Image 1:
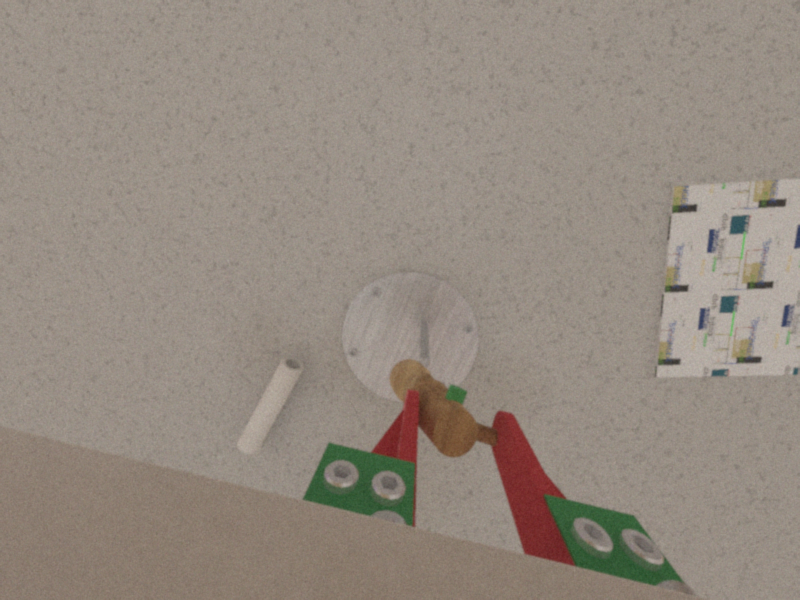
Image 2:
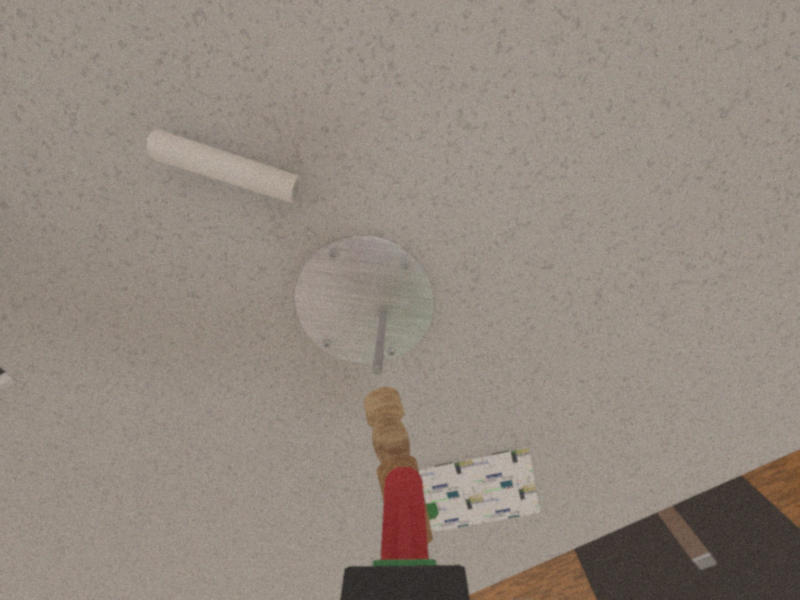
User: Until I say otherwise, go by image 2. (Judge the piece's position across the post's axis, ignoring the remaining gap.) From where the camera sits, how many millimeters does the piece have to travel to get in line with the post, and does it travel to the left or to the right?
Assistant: 3.4 mm, to the left
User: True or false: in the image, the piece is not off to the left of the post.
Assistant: True
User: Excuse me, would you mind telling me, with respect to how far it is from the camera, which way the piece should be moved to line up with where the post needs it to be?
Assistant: Farther from the camera
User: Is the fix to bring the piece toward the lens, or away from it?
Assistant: Away from the lens, 8.5 mm.
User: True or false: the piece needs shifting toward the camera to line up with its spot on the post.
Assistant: False
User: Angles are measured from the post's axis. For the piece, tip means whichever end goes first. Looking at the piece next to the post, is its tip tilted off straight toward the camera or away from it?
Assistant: Its tip is tilted off toward the camera.
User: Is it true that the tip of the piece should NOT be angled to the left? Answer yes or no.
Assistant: yes
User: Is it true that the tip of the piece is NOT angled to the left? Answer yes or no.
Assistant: no
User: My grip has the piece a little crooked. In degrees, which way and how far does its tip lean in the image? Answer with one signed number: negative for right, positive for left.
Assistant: 15°
